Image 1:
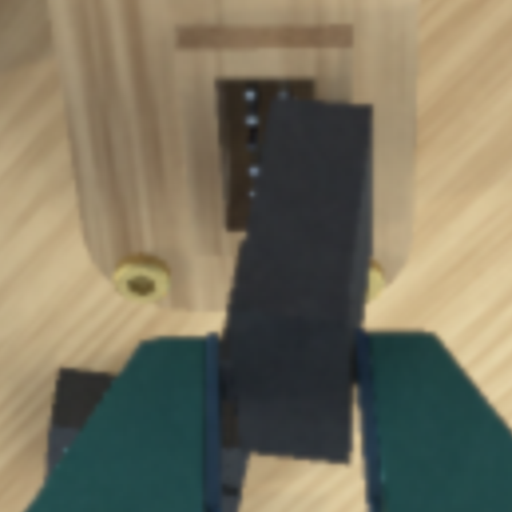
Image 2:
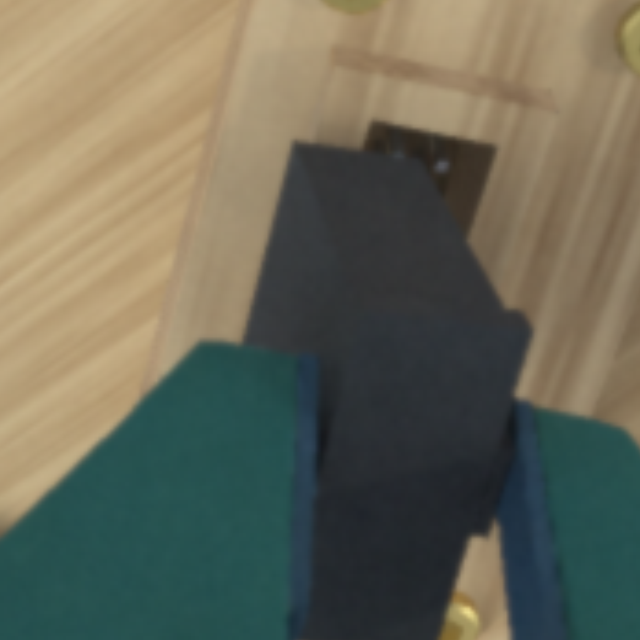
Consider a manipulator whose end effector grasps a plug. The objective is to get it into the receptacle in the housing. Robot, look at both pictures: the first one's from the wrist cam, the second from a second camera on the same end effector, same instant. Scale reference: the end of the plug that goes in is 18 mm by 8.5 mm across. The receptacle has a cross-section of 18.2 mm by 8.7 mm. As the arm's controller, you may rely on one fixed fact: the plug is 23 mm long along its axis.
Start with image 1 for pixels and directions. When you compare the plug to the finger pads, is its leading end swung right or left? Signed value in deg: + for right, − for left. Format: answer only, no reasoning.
+9.4
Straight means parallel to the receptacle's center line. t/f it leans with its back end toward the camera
false
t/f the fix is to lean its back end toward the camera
true
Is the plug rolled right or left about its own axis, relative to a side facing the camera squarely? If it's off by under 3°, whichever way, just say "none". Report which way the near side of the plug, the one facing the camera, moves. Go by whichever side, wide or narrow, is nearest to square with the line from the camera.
Left
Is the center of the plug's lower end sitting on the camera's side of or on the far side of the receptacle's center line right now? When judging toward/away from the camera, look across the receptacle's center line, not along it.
Camera's side
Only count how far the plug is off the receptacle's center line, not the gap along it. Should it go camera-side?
No.
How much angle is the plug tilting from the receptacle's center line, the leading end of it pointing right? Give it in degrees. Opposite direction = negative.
+6.3
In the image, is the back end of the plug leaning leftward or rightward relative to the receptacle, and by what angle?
Leftward, 6.3°
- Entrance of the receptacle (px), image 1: [268, 157]
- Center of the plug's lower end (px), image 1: [325, 170]
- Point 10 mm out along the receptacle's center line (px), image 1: [265, 237]
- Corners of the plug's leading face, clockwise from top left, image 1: [272, 94], [374, 102], [373, 240], [280, 232]
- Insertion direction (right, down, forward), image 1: [0.08, -0.62, 0.78]
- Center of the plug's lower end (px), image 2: [323, 274]
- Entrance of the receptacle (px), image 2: [398, 250]
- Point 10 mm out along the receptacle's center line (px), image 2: [412, 340]
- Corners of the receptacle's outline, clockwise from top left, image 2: [370, 119], [499, 145], [423, 371], [302, 349]
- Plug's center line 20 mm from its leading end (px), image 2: [390, 458]
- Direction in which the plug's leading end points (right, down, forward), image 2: [-0.22, -0.30, 0.93]
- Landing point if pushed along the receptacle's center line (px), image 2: [321, 249]
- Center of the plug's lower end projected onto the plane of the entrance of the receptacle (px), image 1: [325, 148]
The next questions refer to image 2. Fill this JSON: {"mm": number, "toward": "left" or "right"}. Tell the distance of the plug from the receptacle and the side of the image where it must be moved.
{"mm": 5, "toward": "right"}
